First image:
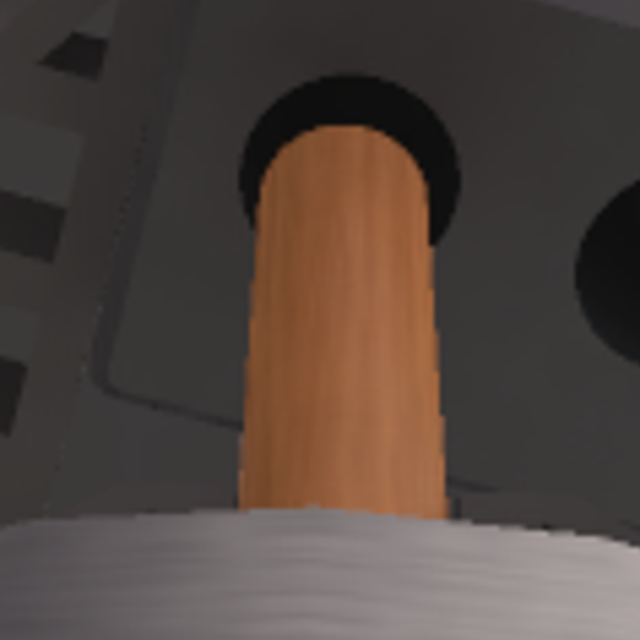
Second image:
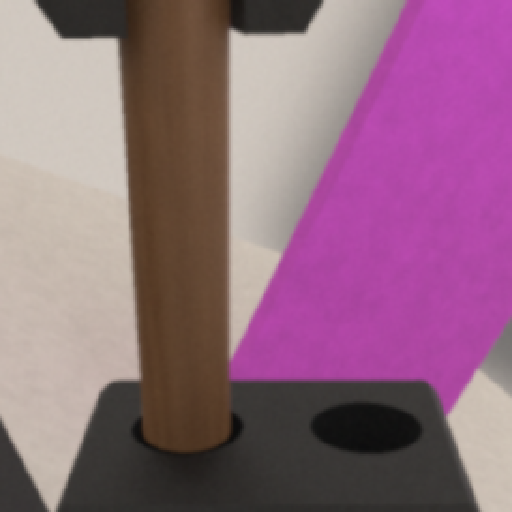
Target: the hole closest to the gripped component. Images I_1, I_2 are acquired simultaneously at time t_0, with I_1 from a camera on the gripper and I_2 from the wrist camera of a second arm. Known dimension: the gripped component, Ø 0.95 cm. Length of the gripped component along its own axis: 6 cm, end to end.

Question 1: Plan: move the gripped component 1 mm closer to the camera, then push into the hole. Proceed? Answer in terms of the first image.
Yes. It's already straight, so go ahead.
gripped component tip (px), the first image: [343, 204]
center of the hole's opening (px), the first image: [349, 181]
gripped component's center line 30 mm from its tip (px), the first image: [342, 465]
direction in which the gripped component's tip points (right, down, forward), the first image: [0.02, -0.53, 0.84]
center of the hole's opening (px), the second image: [187, 427]
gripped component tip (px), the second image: [186, 430]
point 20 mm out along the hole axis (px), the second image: [176, 246]
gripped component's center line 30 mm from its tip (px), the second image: [176, 136]
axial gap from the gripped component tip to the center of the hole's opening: 0 mm
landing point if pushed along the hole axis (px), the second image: [186, 432]
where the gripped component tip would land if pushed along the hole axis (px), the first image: [343, 202]
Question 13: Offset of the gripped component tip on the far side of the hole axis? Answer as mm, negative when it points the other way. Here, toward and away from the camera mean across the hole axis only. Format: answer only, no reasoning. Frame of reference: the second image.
-1
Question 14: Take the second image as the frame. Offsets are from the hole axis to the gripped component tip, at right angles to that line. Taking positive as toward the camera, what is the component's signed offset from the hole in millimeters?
+1 mm
